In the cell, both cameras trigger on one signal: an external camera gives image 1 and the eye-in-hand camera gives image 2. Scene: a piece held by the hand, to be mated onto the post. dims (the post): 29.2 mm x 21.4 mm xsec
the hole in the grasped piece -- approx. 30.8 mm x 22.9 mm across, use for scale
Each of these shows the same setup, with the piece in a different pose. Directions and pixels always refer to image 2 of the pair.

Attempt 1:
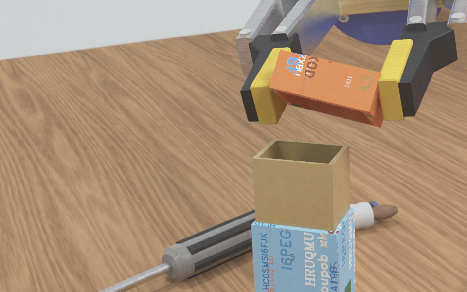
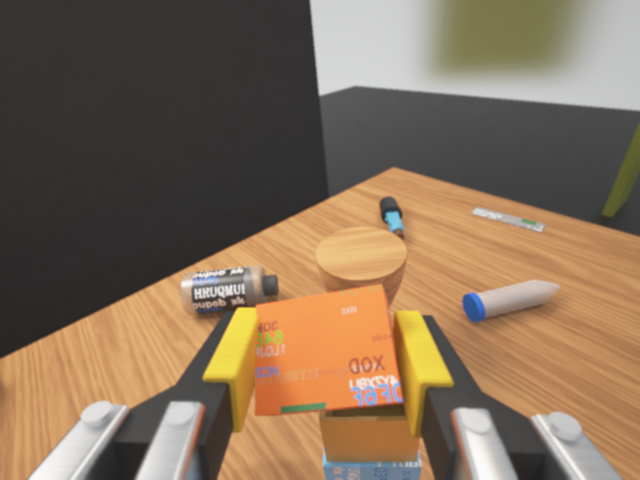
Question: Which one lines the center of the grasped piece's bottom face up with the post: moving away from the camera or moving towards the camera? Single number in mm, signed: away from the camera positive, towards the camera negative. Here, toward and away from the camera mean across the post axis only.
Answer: 0
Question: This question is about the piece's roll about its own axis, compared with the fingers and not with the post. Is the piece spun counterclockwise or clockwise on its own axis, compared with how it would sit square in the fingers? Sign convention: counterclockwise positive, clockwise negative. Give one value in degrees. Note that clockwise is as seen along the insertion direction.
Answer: 6
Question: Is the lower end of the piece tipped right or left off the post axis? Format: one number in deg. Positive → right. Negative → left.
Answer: 10
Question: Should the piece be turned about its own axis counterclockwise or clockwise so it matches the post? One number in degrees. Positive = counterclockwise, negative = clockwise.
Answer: -2
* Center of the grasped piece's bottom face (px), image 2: (333, 355)
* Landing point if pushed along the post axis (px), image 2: (337, 389)

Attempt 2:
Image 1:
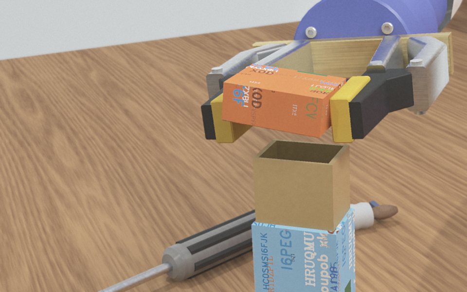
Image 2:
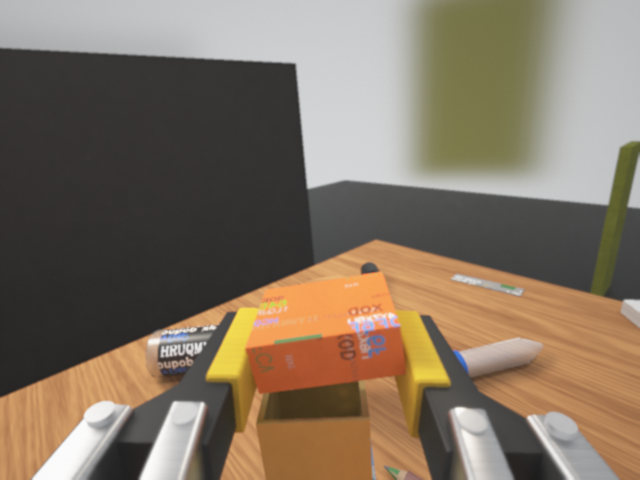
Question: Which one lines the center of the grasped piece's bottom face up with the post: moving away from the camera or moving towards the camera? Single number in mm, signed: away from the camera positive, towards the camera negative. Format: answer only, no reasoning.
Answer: -1
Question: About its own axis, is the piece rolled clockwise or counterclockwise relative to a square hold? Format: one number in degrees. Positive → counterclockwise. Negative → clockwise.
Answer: 0
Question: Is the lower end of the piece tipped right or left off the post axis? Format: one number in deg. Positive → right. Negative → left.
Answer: 6
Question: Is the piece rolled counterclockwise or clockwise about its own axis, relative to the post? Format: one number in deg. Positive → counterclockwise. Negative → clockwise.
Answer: 0
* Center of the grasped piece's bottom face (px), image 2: (331, 348)
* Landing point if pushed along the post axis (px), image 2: (334, 385)

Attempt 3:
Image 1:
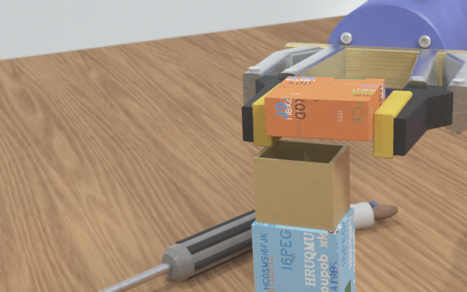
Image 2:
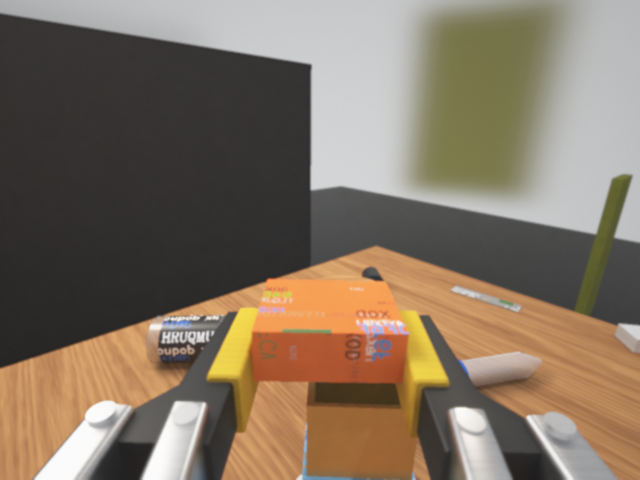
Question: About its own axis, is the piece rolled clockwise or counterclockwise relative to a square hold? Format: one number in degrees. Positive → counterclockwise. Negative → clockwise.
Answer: 2
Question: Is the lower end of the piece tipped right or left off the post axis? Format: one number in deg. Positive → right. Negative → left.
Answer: -1
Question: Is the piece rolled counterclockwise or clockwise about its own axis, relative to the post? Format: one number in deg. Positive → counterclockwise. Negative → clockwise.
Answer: 2
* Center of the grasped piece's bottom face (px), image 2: (326, 347)
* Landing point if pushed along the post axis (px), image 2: (326, 377)
